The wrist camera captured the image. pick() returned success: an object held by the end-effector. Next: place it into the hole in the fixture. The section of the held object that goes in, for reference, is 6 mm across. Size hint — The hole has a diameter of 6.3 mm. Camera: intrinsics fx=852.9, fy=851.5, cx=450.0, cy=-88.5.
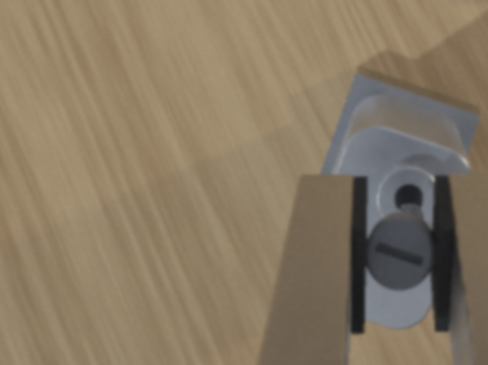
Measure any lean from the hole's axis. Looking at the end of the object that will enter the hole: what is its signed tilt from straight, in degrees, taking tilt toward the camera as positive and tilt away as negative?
-9°

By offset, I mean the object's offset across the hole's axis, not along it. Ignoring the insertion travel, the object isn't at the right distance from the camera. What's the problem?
It's too far from the camera.

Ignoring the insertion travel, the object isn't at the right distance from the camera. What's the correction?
Bring it closer to the camera.

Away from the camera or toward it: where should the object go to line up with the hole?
Toward it

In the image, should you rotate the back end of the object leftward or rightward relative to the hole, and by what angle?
Rightward, 3°

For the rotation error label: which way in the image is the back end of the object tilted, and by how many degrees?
Left, 3°

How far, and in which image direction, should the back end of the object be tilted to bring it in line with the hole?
3° to the right
